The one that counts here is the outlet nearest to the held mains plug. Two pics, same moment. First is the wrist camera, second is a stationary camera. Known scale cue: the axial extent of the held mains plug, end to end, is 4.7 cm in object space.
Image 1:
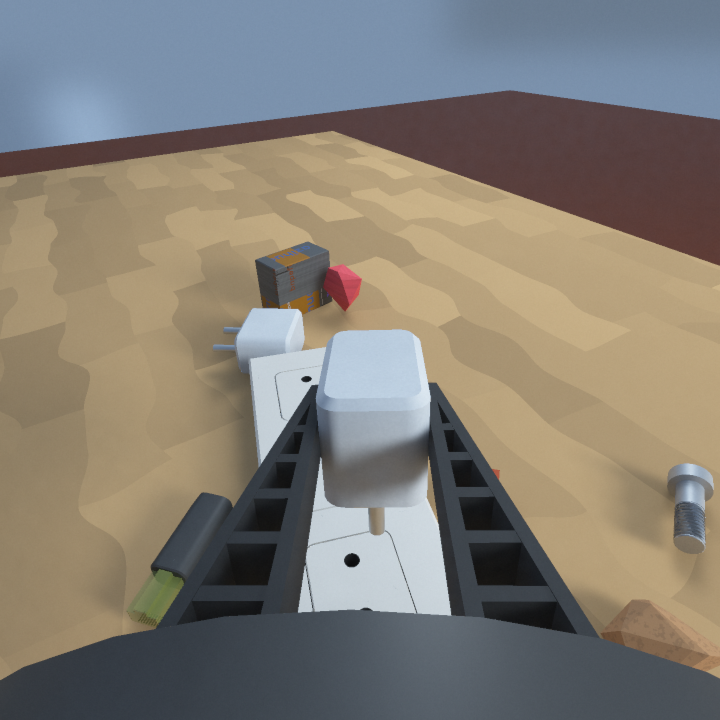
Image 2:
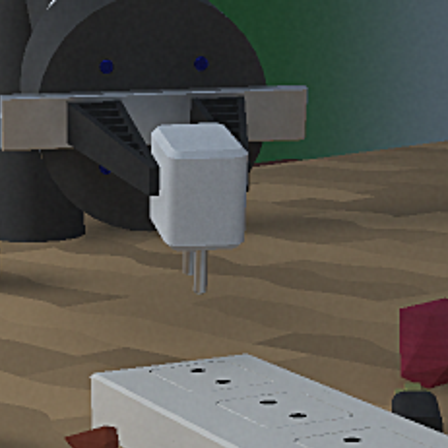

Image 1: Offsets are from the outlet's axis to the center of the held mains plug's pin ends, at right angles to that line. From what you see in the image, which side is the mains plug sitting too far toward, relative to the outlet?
The right

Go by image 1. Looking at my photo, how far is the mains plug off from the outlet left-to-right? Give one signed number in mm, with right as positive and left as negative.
+6 mm

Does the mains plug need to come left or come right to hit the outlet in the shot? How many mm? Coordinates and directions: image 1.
Left, 6 mm

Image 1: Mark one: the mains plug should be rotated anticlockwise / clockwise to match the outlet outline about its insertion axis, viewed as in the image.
anticlockwise

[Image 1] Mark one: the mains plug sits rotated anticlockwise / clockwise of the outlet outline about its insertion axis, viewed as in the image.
clockwise

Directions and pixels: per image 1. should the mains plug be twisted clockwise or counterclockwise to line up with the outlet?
counterclockwise

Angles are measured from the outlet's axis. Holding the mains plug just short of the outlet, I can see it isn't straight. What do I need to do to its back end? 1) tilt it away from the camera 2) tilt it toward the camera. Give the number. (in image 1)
2

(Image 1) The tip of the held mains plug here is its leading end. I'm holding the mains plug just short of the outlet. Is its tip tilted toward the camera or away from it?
Toward the camera.

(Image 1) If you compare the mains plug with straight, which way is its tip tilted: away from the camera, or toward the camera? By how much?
Toward the camera, 8 degrees

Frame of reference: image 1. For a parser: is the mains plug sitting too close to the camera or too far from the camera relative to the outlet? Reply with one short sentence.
It is too far from the camera.

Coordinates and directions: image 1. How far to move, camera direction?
6 mm toward the camera.
